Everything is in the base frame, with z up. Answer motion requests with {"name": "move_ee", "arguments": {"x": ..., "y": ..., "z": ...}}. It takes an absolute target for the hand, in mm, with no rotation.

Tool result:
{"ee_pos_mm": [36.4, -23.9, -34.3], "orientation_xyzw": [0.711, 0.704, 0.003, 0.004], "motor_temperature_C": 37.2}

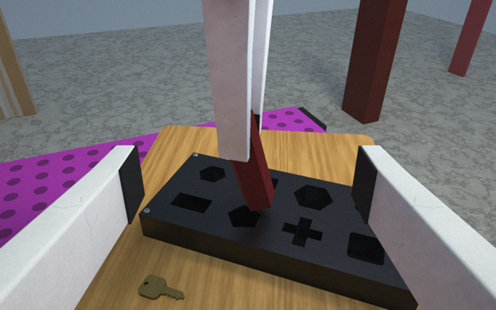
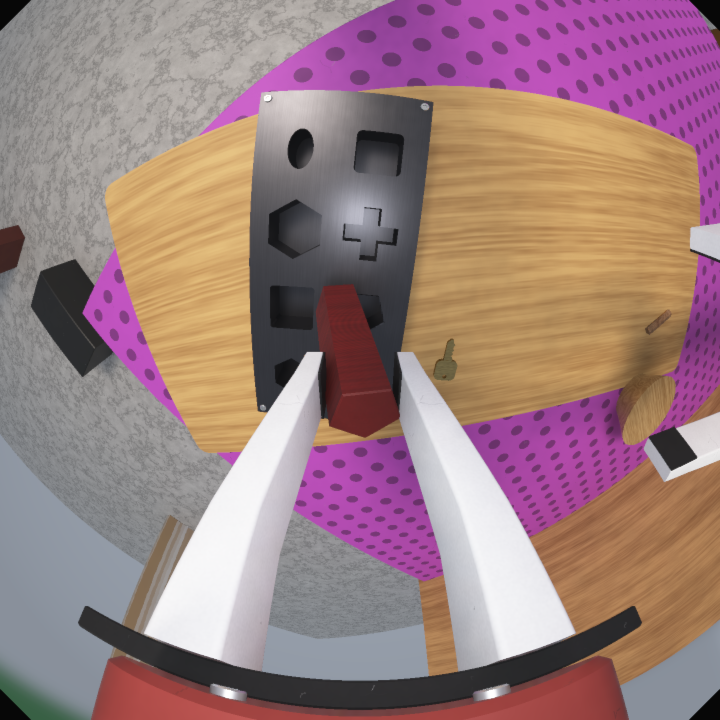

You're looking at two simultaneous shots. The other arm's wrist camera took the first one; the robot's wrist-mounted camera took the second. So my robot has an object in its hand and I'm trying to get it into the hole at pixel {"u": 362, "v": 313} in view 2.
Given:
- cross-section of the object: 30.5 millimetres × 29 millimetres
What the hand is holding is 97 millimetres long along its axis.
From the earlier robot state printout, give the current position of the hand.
[36.4, -23.9, -34.3]
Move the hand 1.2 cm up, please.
{"name": "move_ee", "arguments": {"x": 36.4, "y": -23.9, "z": -22.3}}
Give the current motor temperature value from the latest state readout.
37.2 C
